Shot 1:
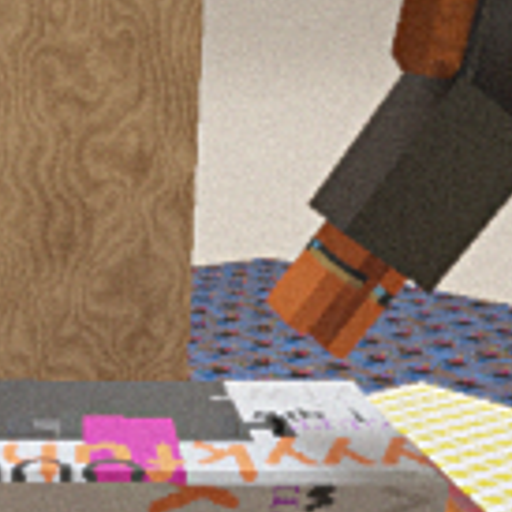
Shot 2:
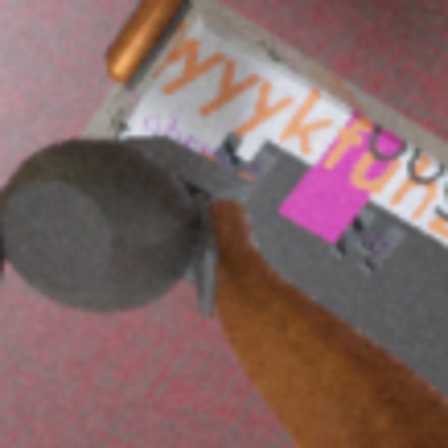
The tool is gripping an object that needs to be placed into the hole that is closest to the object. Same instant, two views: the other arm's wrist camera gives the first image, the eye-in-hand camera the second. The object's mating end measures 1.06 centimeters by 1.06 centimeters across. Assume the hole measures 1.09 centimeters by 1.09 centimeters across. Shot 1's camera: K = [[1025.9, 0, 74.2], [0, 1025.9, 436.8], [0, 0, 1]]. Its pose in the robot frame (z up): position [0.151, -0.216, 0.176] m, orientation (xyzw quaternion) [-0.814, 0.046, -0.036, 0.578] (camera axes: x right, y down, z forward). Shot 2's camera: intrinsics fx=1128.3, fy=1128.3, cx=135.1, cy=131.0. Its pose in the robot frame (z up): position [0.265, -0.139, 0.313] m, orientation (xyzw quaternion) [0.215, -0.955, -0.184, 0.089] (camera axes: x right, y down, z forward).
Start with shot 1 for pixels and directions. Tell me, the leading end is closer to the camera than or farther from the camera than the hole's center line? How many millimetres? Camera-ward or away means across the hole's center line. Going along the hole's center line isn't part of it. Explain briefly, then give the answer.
Shot 1: leading end at [302, 330], hole at [254, 425]
Shot 2: leading end at [215, 192], hole at [237, 167]
Let g be the gap along the axis, d the offset away from shot 1's camera, and s the offset to the right in shot 1
s ≈ 5.9 mm
In shot 1 it looks 14.1 mm out along the axis: 0.95 g + 0.3 d - 0.01 s = 14.1
In shot 2 it looks -4.9 mm across the axis (right is positive): -0.91 d - 0.4 s = -4.9
Solving: g = 14.0 mm, d = 2.8 mm
=> 2.8 mm farther
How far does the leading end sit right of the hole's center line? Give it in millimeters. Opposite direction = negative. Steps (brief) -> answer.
Leading end at [302, 330], hole at [254, 425]
Gap along the axis ≈ 14.0 mm
Pushed straight in, it lands at [295, 422]
Its miss has a component of 40.7 px right
Scale that way ≈ 6.87 px/mm
Offset = 40.7 / 6.87 = 5.9 mm
=> 5.9
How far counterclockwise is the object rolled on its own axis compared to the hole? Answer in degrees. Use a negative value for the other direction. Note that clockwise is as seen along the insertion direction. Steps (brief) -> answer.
Across its leading end, its midline runs from [276, 313] to [328, 347]
Matched to the hole, that would run from [275, 311] to [330, 349]
So it's rolled about 9° counterclockwise
=> 9
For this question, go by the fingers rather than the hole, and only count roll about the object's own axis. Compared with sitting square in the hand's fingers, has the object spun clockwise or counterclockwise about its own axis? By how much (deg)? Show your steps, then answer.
Across its leading end, its midline runs from [276, 313] to [328, 347]
Square in the fingers, that would run from [283, 319] to [321, 340]
So it's rolled about 25° clockwise
=> 25 degrees clockwise
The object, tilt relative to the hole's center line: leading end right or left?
left
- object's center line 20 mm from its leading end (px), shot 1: [393, 214]
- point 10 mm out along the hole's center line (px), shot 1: [258, 359]
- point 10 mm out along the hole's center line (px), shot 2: [246, 192]
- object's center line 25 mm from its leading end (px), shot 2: [166, 205]
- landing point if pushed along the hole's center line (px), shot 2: [204, 158]
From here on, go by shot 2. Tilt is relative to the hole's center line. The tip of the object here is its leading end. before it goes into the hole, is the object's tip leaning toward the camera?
no
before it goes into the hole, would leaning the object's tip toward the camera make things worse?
no
